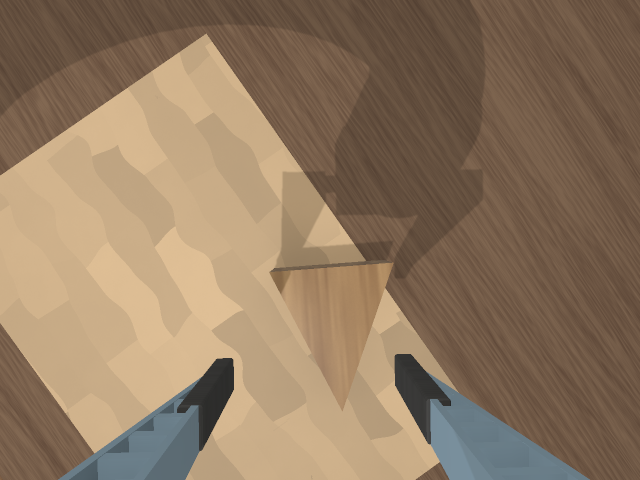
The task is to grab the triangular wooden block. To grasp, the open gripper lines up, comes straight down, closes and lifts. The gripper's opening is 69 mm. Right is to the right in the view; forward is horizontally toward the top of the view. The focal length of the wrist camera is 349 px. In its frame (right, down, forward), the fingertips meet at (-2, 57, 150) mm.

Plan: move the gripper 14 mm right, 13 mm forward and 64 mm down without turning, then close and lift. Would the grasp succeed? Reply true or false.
true

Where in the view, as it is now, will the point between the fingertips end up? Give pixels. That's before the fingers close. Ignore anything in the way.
(336, 311)

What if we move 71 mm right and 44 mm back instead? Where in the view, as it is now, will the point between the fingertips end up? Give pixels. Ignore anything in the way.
(477, 473)

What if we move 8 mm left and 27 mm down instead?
(297, 352)
